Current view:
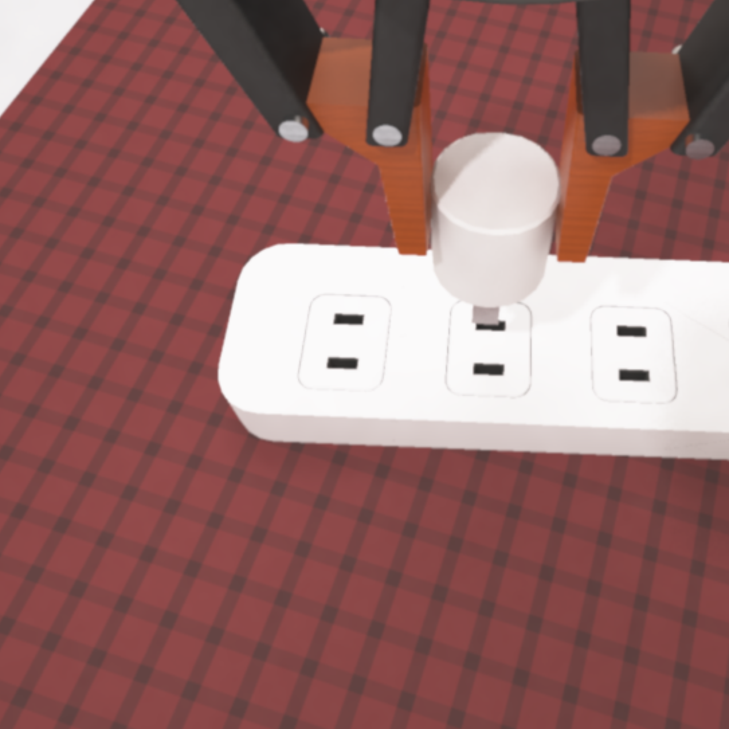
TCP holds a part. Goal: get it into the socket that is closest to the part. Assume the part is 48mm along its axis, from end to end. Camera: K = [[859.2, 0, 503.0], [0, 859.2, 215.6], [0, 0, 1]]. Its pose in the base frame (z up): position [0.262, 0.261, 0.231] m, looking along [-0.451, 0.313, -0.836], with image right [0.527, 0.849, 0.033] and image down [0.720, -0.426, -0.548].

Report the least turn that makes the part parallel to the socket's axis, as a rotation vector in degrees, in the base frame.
[1, -1, 0]
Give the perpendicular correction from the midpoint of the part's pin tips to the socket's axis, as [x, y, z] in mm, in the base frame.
[0.8, 1.2, 0.0]
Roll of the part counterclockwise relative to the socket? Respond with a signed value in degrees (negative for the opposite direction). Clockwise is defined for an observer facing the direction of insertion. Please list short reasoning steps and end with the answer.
Across its tip, its midline runs from (472, 297) to (499, 298)
Matched to the socket, that would run from (472, 297) to (499, 298)
So it's rolled about 0°
Answer: 0
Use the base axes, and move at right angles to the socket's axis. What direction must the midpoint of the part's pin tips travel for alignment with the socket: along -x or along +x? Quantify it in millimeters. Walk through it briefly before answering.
Move right ≈ 1.4 mm, along [0.55, 0.83, 0.00]
Move to the far side ≈ 0.0 mm, along [-0.83, 0.55, 0.00]
x: 1.4 × 0.55 + 0.0 × -0.83 = 0.8 mm
Answer: +x, 0.8 mm
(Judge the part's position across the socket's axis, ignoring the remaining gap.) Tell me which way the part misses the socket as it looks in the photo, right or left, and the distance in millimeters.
Left, 1.4 millimeters
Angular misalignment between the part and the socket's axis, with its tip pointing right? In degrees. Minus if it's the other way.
-1
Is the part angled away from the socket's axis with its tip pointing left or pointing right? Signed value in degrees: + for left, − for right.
1
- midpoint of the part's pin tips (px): (485, 297)
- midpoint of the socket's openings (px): (489, 346)
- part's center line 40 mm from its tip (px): (494, 203)
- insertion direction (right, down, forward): [-0.03, 0.55, 0.84]
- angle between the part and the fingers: 7 degrees
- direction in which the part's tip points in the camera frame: [-0.06, 0.55, 0.83]
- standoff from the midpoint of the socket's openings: 27.7 mm
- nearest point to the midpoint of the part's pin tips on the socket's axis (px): (491, 298)
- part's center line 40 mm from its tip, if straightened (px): (489, 203)
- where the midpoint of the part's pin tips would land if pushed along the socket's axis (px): (484, 346)
